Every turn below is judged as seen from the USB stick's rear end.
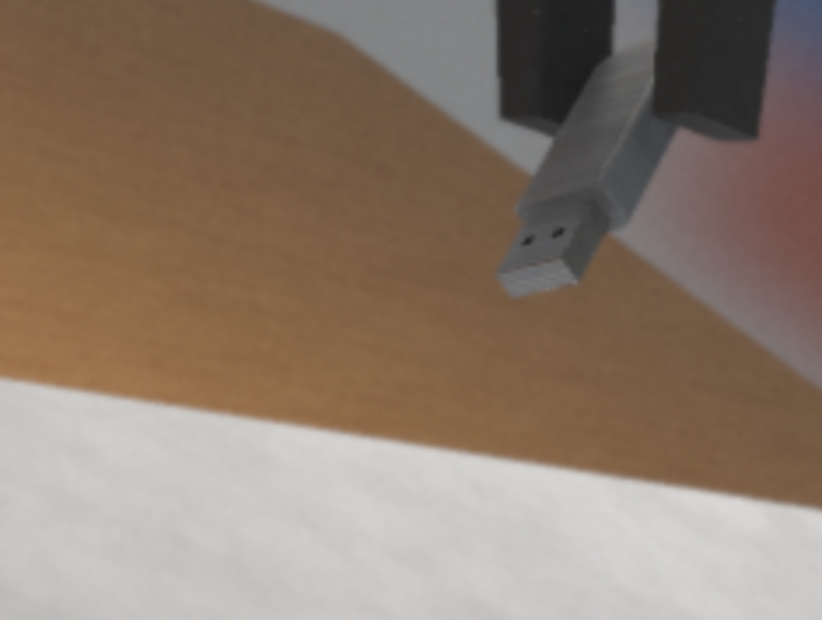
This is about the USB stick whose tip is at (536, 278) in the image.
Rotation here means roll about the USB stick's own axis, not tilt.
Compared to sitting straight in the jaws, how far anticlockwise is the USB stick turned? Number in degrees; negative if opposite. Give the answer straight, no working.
-15
